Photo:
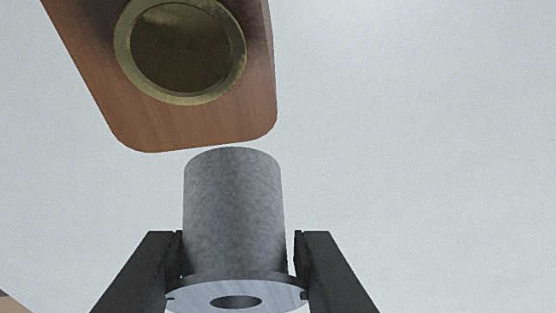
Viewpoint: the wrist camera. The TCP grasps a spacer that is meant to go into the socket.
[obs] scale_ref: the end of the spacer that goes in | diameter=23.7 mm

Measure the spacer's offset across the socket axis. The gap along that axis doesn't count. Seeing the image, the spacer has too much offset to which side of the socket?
The right
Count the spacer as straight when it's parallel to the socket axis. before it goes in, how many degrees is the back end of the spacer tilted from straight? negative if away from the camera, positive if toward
-11°
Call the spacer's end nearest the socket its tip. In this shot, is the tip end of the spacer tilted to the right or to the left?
It's tilted to the left.
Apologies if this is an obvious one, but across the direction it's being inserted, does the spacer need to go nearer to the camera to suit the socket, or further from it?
nearer
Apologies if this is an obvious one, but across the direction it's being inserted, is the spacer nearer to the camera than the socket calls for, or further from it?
further
